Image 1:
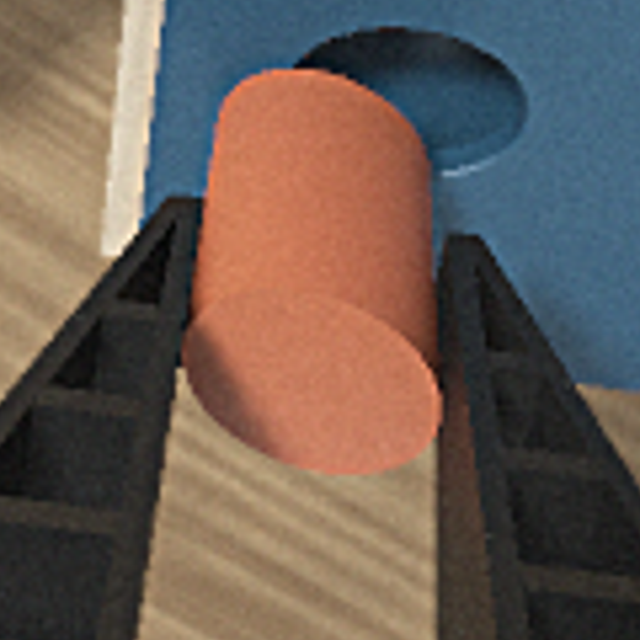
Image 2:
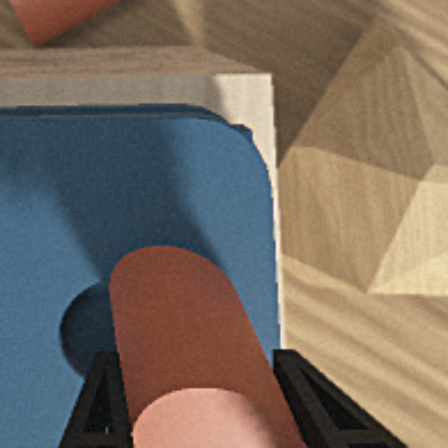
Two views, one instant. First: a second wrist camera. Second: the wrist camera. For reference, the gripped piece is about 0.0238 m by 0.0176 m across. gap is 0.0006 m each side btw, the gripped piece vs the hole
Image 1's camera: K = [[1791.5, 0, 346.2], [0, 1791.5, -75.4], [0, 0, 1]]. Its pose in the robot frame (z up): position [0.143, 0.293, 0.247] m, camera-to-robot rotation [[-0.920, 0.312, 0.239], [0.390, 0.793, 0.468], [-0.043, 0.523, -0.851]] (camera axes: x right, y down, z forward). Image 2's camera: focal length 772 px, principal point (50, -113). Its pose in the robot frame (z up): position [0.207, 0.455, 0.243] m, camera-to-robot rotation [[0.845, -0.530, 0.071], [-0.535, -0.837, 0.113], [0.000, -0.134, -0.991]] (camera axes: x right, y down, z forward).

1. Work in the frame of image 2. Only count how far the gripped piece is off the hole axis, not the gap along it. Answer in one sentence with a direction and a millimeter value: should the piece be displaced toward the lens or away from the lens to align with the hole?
It should be displaced 3.7 mm away from the lens.

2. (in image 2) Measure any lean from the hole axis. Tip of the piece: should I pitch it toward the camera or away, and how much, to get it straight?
Away, 7°

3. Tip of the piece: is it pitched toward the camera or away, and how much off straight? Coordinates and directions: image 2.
Toward, 7°

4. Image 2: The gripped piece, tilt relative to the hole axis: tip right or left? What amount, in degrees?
right, 3 degrees

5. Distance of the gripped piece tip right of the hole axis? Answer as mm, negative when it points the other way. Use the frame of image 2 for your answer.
9.2

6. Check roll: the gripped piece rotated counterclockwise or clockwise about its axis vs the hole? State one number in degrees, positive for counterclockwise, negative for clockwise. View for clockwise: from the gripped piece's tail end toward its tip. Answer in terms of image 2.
-24

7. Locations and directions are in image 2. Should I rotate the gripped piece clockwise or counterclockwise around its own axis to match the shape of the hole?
counterclockwise

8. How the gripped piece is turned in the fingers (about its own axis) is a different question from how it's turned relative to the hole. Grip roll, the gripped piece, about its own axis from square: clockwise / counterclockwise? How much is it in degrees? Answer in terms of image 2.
clockwise, 24 degrees
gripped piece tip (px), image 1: (324, 151)
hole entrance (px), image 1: (406, 104)
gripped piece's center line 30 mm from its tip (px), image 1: (315, 326)
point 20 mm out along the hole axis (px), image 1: (403, 233)
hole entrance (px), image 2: (130, 333)
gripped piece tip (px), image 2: (175, 299)
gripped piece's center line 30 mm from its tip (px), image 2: (209, 418)
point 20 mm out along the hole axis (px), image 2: (144, 392)
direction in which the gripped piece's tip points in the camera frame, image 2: [0.01, 0.00, 1.00]
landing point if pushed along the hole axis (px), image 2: (173, 295)
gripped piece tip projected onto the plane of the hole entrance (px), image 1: (324, 140)

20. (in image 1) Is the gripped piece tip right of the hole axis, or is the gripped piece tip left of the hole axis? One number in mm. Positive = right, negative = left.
-8.4

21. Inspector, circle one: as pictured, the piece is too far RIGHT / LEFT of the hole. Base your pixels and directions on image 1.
Left

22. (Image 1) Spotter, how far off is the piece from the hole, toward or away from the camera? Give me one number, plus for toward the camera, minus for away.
-5.3 mm

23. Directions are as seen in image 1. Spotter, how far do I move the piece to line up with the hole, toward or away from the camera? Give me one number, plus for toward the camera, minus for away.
+5.3 mm
